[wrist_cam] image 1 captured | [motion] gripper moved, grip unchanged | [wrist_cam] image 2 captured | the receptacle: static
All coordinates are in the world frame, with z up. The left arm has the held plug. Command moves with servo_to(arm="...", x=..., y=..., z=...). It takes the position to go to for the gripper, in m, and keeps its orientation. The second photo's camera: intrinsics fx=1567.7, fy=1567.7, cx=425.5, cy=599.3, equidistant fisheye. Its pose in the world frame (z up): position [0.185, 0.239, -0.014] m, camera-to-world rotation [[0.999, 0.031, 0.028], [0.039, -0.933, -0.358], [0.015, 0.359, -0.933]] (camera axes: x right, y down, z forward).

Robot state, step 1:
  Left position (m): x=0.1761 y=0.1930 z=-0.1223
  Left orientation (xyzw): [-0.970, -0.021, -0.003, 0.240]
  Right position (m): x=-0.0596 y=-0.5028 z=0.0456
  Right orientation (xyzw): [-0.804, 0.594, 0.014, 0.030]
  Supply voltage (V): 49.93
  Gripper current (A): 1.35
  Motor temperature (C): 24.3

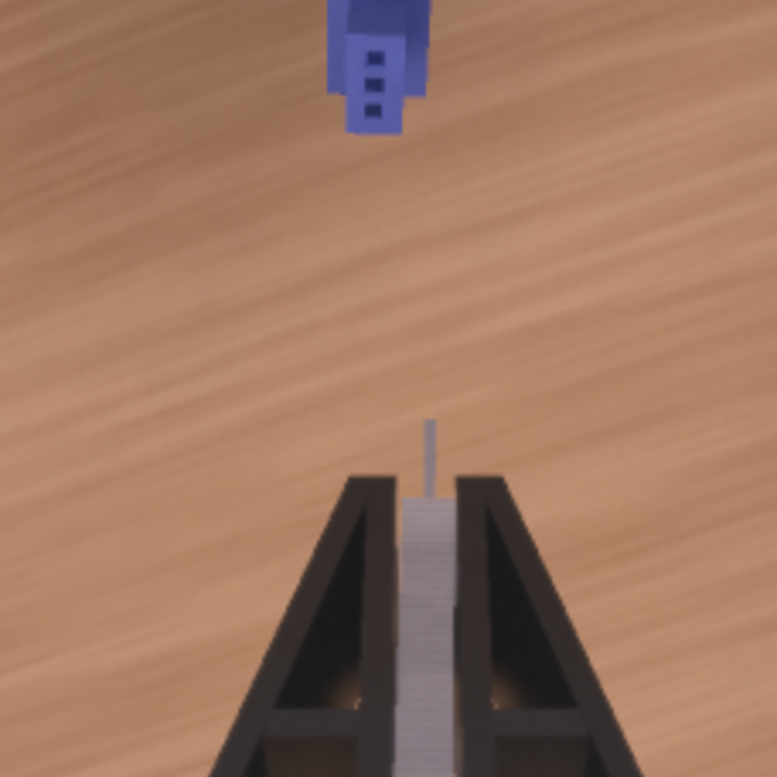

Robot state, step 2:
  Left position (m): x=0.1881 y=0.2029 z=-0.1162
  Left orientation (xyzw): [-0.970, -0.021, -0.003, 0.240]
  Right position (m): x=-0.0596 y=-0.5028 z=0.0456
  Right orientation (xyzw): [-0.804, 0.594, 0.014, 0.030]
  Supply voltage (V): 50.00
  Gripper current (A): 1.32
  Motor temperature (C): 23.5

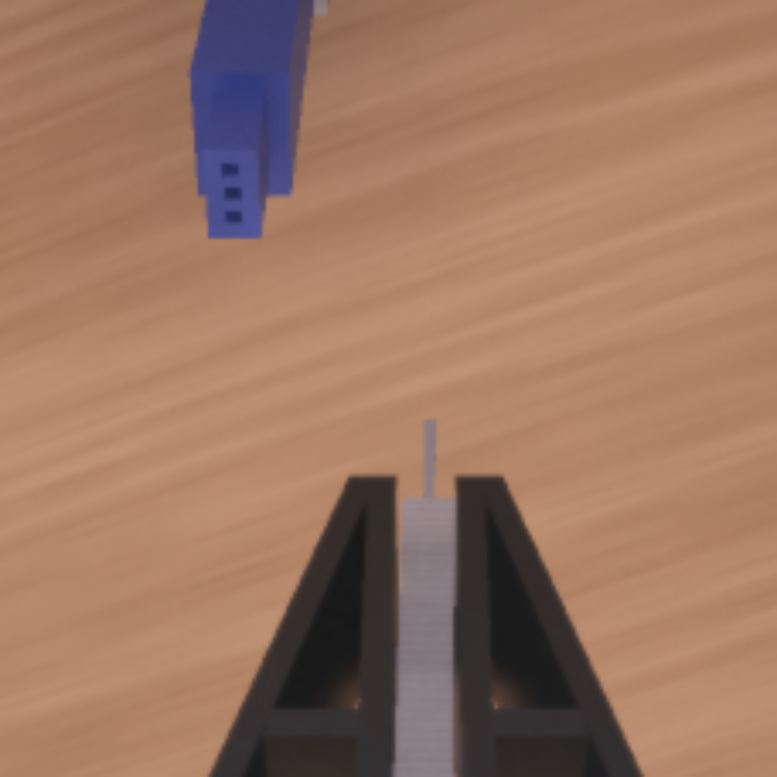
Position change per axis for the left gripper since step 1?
x=0.0120 y=0.0099 z=0.0061
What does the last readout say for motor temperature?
23.5 C
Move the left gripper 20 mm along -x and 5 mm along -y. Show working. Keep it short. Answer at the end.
Now at x=0.1881 y=0.2029 z=-0.1162
Move by x=-0.0200 y=-0.0050 z=0.0000
x: 0.1881 - 0.0200 = 0.1681
y: 0.2029 - 0.0050 = 0.1979
z: -0.1162 + 0.0000 = -0.1162
Answer: servo_to(arm="left", x=0.1681, y=0.1979, z=-0.1162)
